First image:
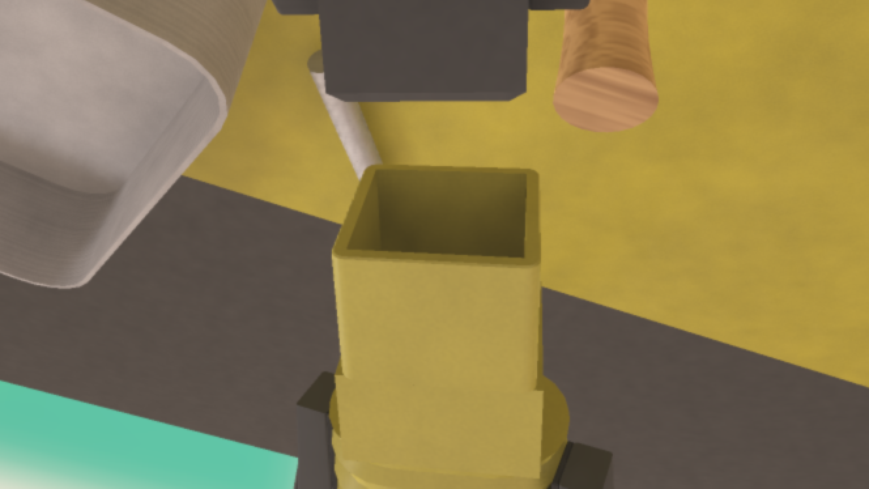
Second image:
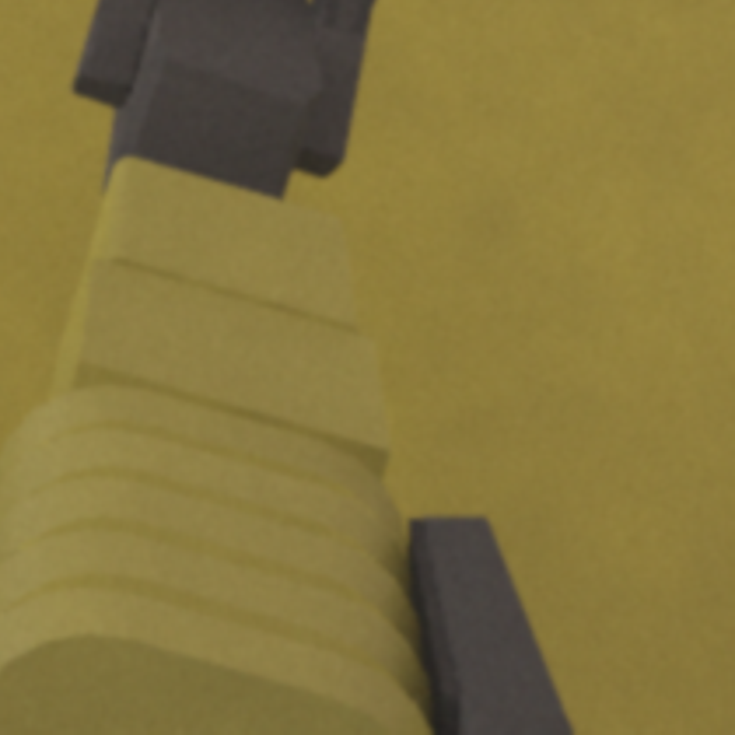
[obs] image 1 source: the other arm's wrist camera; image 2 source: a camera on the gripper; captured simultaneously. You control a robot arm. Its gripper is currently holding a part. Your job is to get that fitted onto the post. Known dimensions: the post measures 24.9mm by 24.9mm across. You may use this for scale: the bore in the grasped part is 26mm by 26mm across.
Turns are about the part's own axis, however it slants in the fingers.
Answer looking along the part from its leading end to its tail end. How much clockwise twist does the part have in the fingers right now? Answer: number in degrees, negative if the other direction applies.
-16

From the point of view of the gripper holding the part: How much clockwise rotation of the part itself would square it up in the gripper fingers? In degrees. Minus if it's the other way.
-16

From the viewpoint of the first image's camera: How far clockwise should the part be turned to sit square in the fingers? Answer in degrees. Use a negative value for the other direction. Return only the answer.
+16
